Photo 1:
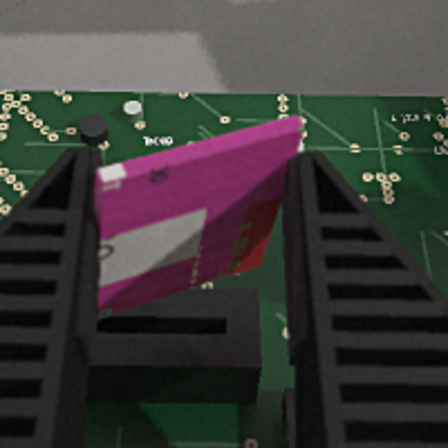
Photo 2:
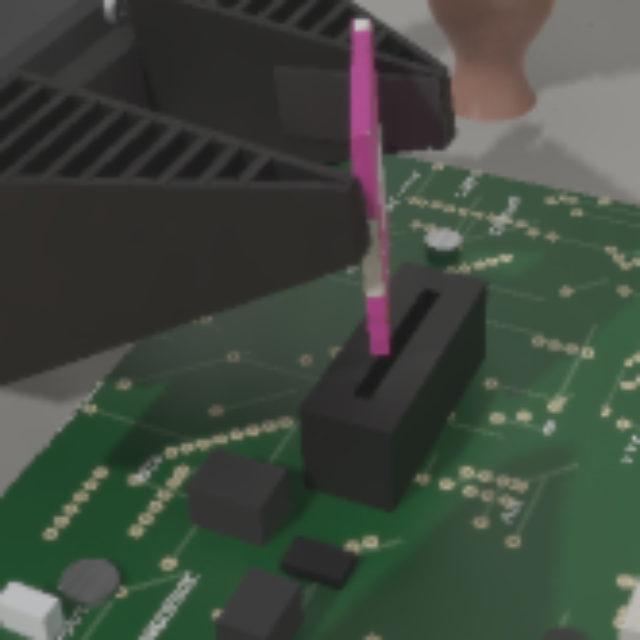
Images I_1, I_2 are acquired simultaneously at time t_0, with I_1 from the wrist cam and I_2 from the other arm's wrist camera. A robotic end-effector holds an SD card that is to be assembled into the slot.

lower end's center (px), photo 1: [178, 285]
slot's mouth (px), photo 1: [143, 324]
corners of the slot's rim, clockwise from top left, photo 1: [62, 316], [225, 318], [225, 333], [60, 331]
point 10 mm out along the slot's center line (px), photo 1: [141, 292]
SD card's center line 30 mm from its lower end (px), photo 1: [202, 157]
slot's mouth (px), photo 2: [397, 341]
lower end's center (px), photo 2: [380, 289]
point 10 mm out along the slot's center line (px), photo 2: [396, 279]
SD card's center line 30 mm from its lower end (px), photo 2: [362, 87]
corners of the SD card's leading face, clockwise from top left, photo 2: [371, 229], [387, 228], [389, 354], [371, 355]
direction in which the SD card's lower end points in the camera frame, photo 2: [0.04, 0.80, 0.61]
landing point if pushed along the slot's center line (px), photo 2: [381, 364]
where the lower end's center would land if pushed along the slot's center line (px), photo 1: [179, 325]

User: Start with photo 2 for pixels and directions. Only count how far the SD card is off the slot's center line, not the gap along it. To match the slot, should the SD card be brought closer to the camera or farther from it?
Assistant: Farther

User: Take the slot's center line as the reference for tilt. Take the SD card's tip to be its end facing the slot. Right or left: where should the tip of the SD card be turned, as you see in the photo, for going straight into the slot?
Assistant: left

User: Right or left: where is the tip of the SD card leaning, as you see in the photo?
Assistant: right

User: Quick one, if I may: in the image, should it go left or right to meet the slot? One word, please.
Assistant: right

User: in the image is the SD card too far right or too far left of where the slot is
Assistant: too far left

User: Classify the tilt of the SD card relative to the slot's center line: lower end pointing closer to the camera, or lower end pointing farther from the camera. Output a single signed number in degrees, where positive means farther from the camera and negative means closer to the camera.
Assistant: 5

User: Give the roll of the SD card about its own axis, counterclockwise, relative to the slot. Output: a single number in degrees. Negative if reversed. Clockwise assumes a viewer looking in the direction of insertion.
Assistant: 23

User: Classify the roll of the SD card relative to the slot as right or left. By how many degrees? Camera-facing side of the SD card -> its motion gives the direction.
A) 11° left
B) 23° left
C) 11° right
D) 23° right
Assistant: D

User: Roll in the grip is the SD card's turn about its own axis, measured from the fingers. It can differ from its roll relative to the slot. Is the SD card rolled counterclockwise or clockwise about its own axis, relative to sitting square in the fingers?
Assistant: counterclockwise

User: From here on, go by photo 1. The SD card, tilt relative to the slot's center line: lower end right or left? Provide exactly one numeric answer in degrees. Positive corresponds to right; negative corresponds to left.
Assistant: -5

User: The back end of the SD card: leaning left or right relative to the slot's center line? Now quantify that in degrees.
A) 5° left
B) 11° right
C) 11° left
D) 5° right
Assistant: D
